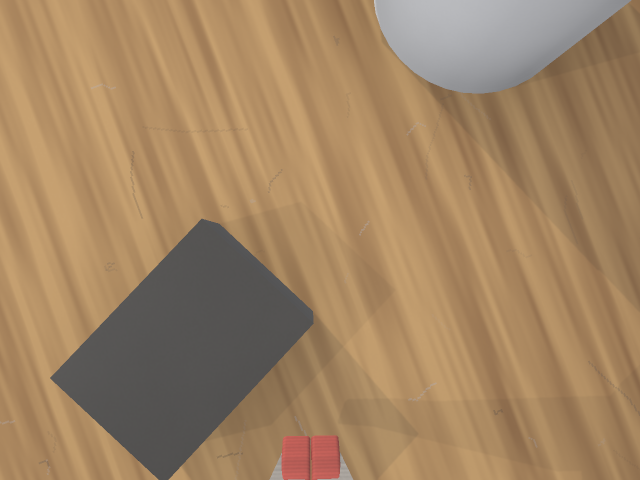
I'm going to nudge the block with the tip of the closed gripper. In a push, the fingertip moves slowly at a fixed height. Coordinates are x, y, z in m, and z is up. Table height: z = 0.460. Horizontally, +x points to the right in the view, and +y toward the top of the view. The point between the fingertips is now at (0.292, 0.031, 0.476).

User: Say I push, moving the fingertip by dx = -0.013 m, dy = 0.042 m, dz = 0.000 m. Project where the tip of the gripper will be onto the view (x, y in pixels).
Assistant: (267, 305)

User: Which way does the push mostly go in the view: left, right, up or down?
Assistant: up

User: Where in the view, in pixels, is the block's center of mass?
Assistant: (194, 341)

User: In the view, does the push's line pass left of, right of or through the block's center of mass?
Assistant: Right of it

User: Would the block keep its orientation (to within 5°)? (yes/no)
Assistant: no
